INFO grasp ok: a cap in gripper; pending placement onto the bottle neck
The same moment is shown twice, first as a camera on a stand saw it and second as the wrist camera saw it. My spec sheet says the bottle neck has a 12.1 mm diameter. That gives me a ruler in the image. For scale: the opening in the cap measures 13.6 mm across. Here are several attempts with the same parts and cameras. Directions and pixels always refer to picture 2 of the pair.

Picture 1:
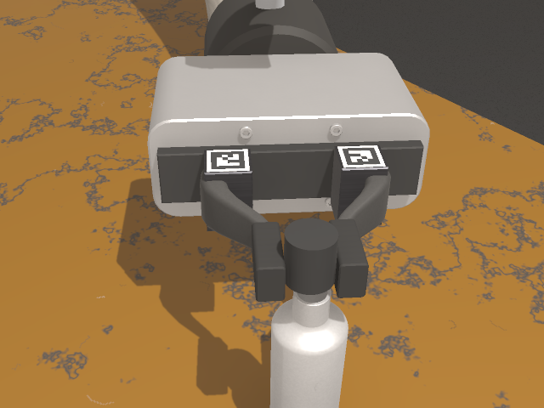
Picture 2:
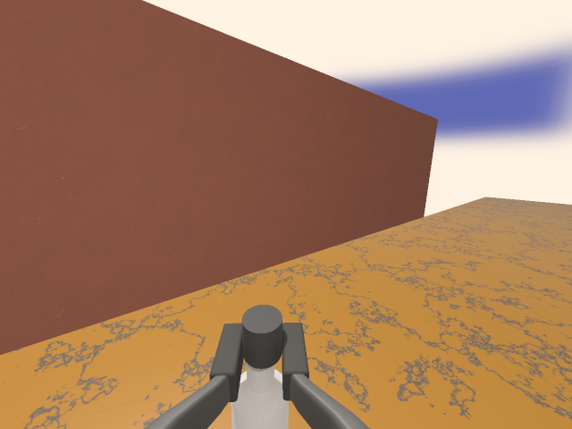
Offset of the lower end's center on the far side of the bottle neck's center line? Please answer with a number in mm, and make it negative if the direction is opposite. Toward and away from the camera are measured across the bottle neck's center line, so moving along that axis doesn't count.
-1
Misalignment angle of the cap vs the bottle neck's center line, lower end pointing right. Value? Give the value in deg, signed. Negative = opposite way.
0.7
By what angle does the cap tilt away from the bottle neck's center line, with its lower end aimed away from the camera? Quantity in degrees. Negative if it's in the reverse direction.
5.2
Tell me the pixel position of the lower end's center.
(262,351)
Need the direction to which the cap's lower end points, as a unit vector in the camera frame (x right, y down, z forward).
[-0.02, 0.96, 0.29]

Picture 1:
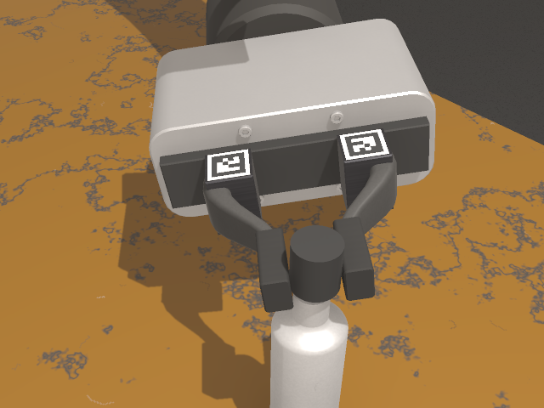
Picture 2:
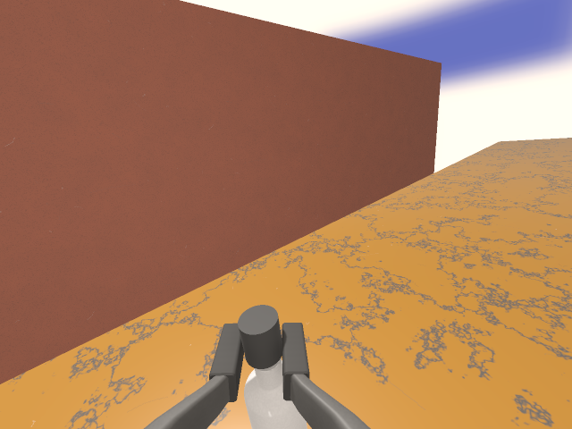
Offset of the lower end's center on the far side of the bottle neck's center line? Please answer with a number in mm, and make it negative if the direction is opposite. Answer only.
0
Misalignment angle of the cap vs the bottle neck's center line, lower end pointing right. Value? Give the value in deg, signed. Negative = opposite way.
-0.1
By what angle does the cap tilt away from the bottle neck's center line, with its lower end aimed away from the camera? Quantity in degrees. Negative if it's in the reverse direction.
0.0
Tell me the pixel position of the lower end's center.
(264,351)
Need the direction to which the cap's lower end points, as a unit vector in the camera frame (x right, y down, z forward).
[0.12, 0.94, 0.31]

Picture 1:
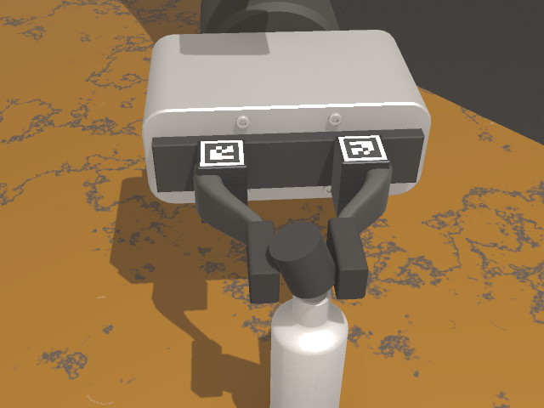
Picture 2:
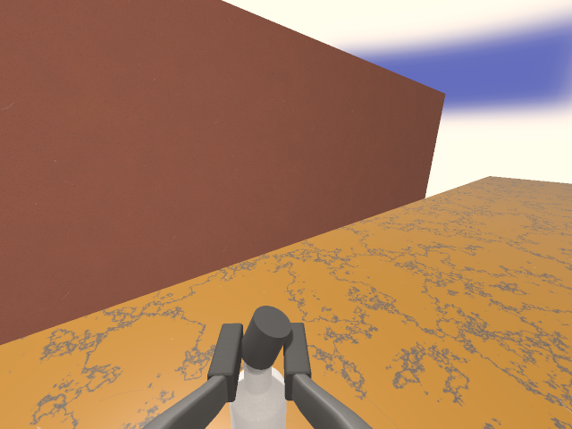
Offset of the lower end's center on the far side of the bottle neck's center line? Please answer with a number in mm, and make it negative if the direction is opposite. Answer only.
0
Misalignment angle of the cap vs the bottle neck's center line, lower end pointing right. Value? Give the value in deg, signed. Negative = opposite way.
-21.1
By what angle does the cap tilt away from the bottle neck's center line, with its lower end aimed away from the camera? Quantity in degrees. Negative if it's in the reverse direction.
3.5
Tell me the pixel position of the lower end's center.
(257,351)
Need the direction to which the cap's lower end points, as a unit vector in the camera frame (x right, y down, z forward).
[-0.38, 0.88, 0.28]

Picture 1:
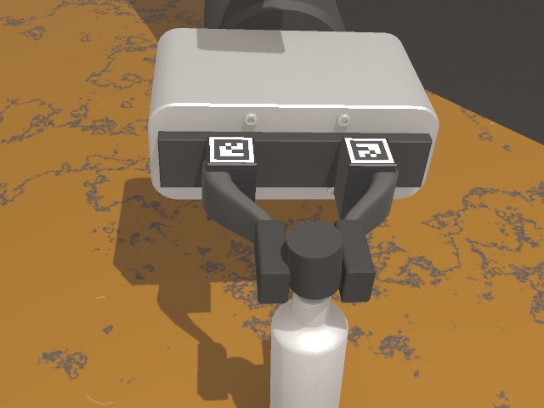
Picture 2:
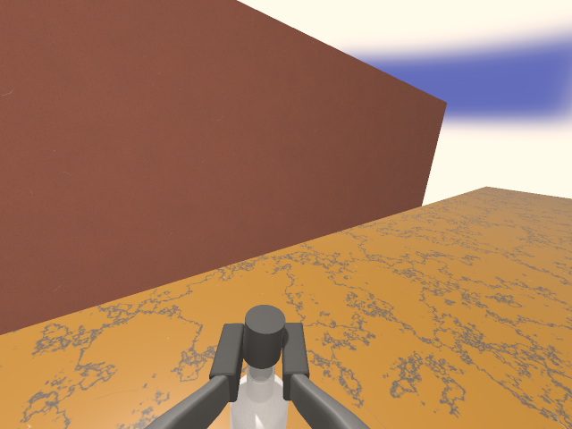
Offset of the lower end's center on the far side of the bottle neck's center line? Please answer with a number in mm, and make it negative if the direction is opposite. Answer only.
2
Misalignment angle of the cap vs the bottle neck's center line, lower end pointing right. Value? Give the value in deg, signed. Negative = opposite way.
-2.9
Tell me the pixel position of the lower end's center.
(261,351)
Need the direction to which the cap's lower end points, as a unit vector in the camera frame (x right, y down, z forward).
[-0.12, 0.95, 0.29]

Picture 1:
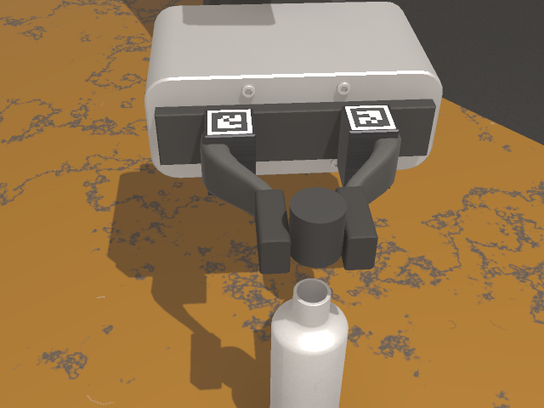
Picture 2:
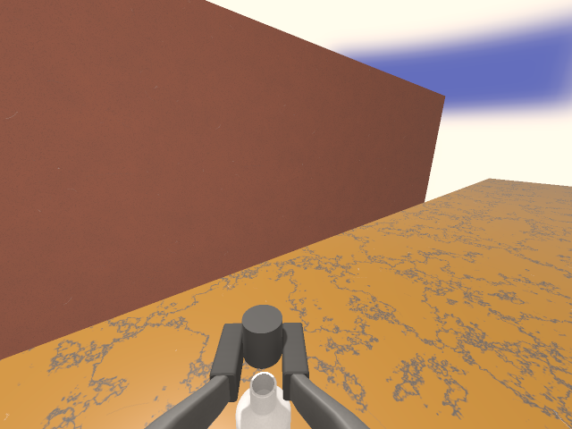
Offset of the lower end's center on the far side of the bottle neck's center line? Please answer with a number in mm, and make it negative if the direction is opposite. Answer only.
0
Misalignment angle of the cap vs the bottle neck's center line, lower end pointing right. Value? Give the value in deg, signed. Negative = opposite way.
0.0
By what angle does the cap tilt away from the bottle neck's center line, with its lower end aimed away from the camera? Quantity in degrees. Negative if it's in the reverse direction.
0.0
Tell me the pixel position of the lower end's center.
(262,351)
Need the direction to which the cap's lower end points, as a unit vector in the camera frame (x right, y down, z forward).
[-0.02, 0.96, 0.29]

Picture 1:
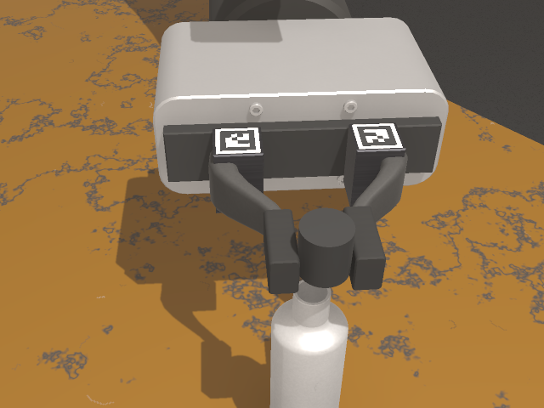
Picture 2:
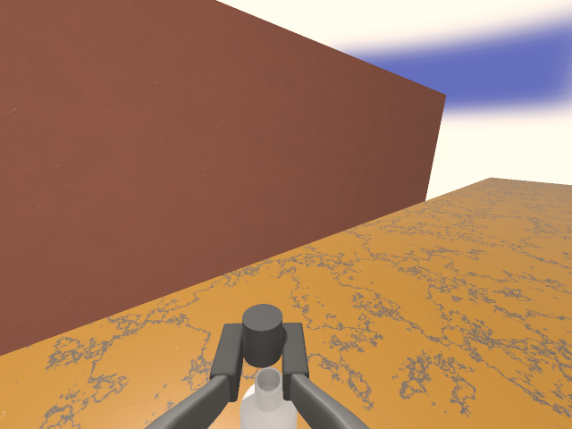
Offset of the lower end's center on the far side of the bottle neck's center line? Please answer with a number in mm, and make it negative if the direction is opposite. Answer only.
3
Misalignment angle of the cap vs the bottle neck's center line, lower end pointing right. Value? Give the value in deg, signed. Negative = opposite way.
-0.4
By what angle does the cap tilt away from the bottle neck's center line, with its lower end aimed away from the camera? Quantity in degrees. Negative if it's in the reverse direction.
-2.4
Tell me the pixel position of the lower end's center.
(262,351)
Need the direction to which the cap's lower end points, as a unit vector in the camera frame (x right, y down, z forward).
[-0.02, 0.97, 0.25]
